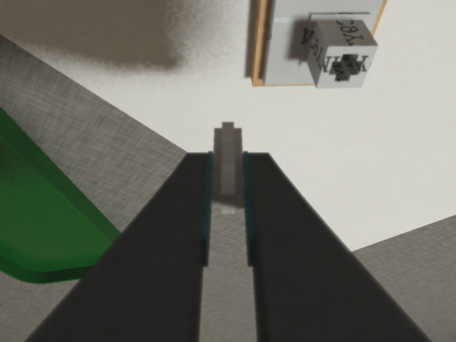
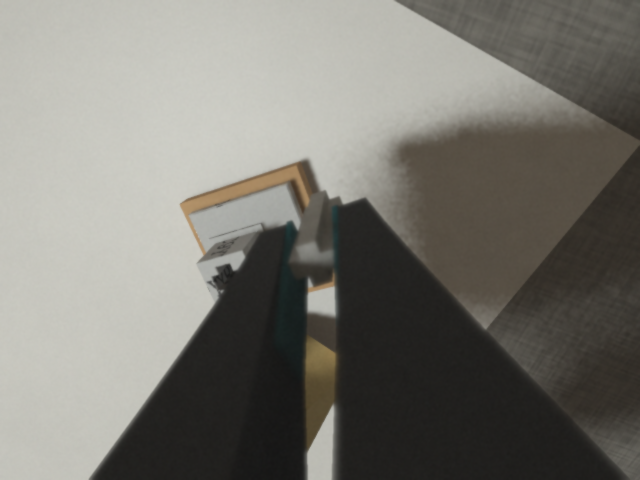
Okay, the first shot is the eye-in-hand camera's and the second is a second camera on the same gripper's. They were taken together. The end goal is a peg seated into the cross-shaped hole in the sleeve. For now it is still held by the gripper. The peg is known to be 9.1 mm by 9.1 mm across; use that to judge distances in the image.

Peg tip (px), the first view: (227, 132)
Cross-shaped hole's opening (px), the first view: (345, 68)
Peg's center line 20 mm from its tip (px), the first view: (227, 177)
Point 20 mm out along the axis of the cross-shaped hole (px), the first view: (365, 109)
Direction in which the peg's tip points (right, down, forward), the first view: [0.00, -0.74, 0.67]
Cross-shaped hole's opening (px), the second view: (229, 280)
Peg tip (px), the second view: (325, 208)
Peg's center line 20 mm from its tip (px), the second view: (318, 242)
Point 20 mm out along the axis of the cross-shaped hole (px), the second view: (203, 314)
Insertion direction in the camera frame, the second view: [0.16, -0.38, 0.91]
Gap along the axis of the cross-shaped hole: 11.6 mm
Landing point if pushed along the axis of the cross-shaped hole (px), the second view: (331, 195)
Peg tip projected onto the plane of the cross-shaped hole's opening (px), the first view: (225, 109)

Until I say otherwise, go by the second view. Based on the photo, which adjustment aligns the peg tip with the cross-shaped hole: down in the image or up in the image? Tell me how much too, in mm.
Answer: 28.6 mm down

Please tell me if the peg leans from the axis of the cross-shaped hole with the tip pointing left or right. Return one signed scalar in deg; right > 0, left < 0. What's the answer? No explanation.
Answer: -5

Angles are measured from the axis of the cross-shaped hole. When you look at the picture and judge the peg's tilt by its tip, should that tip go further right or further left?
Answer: The tip should go further right.

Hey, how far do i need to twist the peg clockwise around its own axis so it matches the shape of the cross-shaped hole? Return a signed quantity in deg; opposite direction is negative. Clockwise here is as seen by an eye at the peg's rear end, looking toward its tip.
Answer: +1
